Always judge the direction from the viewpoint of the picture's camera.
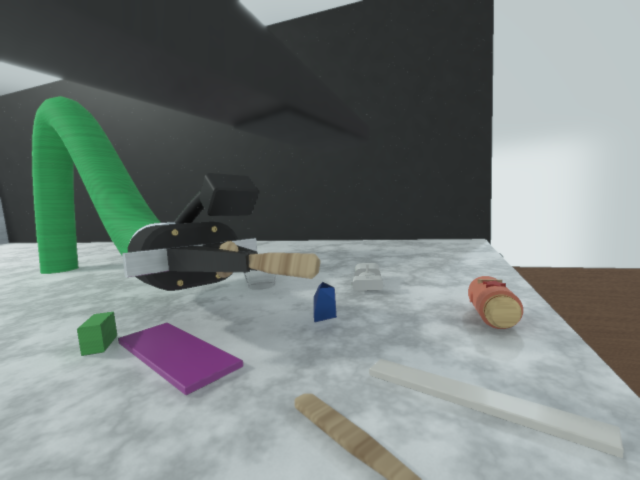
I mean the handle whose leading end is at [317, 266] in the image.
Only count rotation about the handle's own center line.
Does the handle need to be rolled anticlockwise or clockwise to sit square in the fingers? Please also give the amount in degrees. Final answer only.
18° anticlockwise
